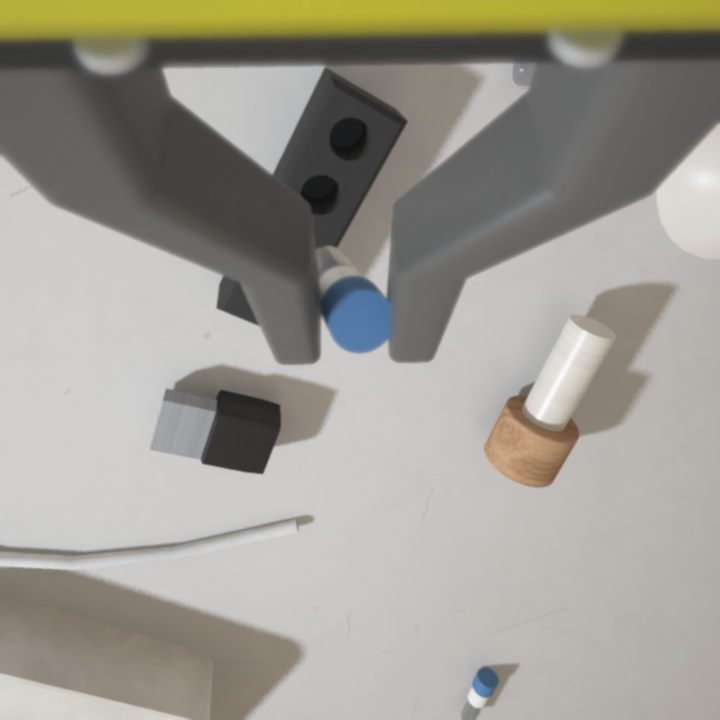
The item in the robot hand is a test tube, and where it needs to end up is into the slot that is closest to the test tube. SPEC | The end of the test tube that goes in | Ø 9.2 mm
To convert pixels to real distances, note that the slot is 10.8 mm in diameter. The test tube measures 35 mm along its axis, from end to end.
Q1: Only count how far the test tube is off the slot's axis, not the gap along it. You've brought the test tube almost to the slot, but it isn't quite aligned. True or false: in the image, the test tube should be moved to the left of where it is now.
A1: False

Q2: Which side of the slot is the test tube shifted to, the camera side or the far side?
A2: The far side, 2.3 mm.

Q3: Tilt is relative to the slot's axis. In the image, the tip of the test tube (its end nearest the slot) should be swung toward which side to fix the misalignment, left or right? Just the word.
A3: right

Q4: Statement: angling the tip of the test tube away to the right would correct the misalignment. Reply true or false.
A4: true

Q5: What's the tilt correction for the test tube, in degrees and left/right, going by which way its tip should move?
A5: 6° right

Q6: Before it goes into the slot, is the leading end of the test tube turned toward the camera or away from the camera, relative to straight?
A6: away

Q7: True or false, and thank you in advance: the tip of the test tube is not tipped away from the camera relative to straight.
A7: False
